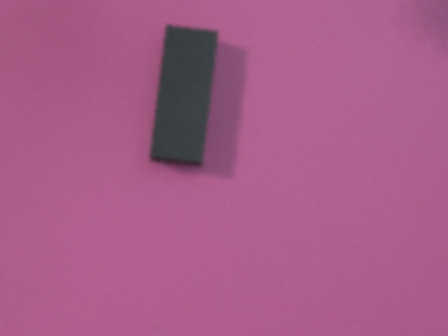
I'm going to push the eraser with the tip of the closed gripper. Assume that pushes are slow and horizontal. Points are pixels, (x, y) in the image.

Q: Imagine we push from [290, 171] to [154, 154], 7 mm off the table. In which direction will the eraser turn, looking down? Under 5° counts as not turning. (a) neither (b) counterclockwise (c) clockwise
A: c
